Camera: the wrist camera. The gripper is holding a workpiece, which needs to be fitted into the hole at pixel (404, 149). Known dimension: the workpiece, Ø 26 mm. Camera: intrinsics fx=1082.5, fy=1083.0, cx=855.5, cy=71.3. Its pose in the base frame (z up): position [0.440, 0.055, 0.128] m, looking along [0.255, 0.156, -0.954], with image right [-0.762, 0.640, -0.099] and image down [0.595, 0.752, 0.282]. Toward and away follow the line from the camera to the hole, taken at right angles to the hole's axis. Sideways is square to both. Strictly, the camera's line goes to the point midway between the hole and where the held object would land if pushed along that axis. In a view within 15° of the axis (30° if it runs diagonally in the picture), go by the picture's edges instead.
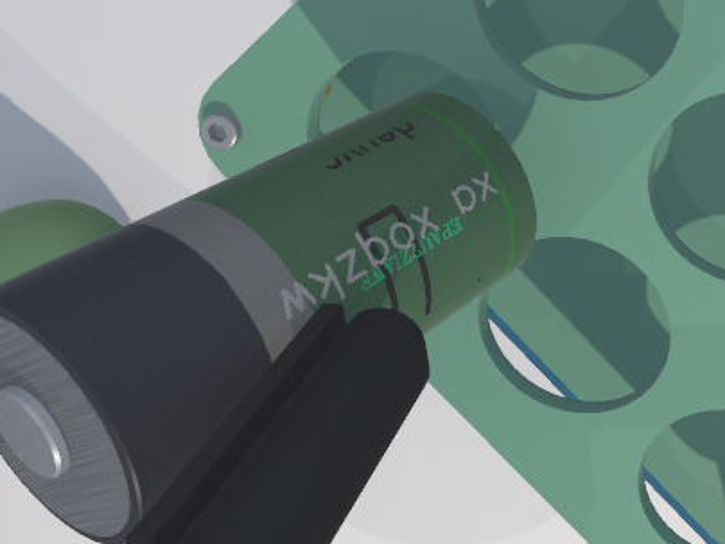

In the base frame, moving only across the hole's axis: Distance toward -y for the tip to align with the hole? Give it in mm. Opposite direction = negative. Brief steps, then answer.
Move toward the bottom of the picture ≈ -8.0 mm, along [0.05, 1.00, 0.00]
Move further from the camera ≈ 9.4 mm, along [1.00, -0.05, 0.00]
y: -8.0 × 1.0 + 9.4 × -0.05 = -8.5 mm
Answer: 8.5
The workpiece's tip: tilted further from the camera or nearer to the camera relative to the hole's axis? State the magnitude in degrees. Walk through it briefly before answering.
If it were straight, the workpiece would be seen about 34° from end-on
It's seen about 54° from end-on
Its back end leans 54 - 34 = 20° further from the camera, so its tip points nearer to the camera
Answer: Nearer, 20°
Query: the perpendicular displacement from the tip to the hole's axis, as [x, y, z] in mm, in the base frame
[9.0, -8.5, 0.0]
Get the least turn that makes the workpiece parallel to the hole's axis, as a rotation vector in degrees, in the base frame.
[-9, -19, 0]
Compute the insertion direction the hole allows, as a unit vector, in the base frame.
[0.00, 0.00, -1.00]
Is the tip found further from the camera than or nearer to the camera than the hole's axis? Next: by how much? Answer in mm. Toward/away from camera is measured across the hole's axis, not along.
Nearer, 9.4 mm
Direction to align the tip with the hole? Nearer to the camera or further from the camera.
Further
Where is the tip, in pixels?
[458, 185]
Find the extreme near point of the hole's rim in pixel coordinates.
[477, 92]
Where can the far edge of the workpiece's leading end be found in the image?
[412, 225]
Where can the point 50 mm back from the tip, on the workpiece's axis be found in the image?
[39, 427]
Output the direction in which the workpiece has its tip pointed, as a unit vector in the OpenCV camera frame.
[0.44, -0.34, 0.83]
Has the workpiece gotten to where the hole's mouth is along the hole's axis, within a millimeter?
No
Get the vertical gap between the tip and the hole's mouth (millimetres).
10.0 mm
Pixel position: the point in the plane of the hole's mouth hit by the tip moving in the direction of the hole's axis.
[491, 157]
